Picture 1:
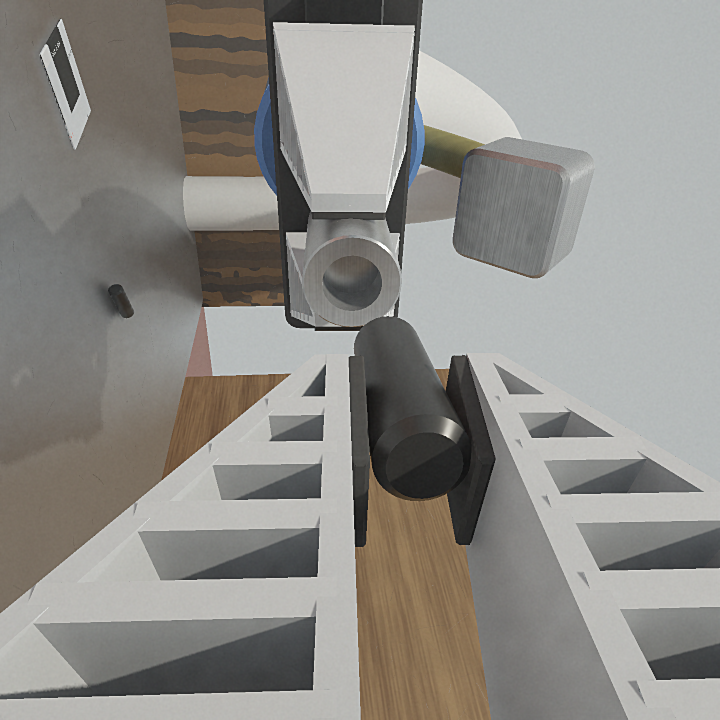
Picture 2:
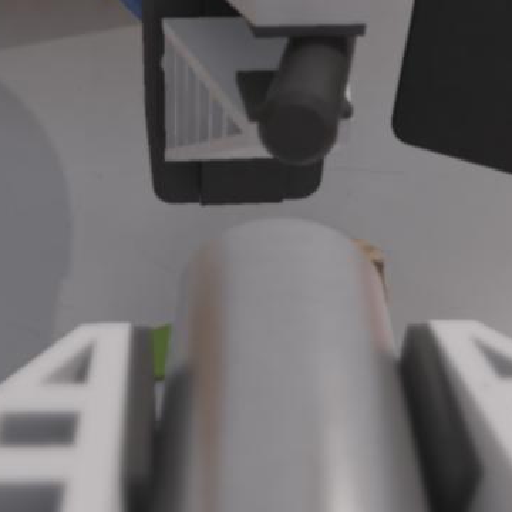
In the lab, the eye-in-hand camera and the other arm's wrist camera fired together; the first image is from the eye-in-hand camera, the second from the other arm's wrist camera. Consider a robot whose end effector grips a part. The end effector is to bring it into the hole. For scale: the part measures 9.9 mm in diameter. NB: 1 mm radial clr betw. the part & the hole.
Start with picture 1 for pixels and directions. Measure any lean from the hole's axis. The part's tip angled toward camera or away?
away
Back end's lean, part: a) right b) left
a
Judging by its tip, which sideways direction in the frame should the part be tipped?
Right
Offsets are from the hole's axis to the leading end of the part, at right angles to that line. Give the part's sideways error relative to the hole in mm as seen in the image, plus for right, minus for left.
+4.3 mm
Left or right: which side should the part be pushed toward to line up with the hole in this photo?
left
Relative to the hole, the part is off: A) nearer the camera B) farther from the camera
A
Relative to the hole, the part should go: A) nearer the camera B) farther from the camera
B
